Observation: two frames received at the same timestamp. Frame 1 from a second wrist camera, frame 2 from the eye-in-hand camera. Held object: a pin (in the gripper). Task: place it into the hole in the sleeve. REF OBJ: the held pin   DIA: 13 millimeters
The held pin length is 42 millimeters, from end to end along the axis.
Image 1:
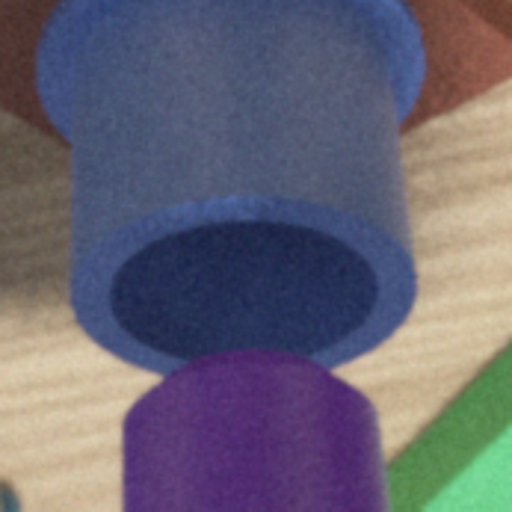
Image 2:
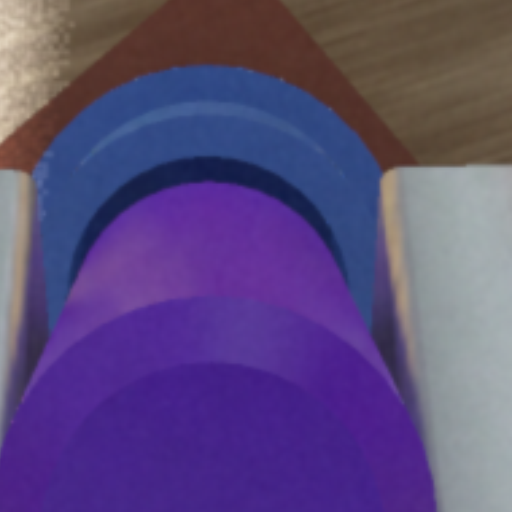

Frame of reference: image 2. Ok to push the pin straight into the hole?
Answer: Yes. It's lined up and straight, so push it straight in.

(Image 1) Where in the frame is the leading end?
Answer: [248, 400]

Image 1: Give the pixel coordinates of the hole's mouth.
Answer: [243, 296]

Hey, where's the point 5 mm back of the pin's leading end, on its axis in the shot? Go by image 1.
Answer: [254, 493]

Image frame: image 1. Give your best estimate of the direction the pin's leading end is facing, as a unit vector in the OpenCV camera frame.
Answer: [0.01, -0.70, 0.72]

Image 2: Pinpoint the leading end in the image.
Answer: [209, 317]

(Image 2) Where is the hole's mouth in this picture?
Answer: [208, 298]

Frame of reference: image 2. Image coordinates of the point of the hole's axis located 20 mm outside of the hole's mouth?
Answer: [208, 364]

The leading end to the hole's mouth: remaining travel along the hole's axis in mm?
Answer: 6.1 mm

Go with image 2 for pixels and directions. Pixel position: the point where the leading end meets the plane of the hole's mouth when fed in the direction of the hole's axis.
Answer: [209, 300]

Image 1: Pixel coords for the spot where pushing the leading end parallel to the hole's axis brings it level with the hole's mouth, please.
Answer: [242, 296]
